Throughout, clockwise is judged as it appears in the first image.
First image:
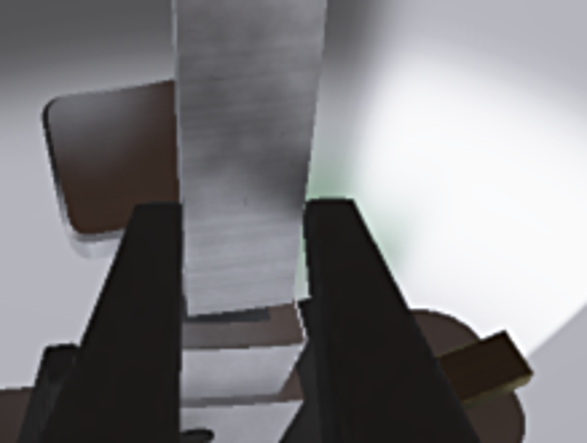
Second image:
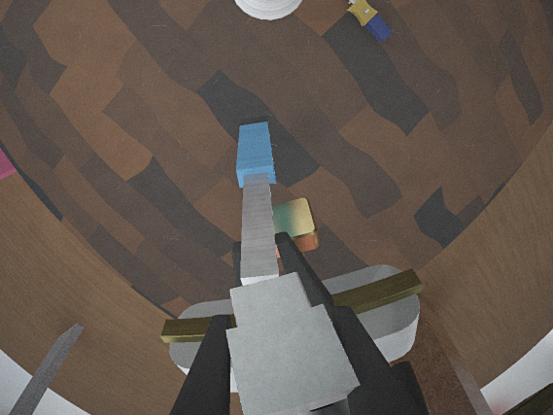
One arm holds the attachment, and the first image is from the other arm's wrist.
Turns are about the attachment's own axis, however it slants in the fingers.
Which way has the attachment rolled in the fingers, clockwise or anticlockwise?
Clockwise
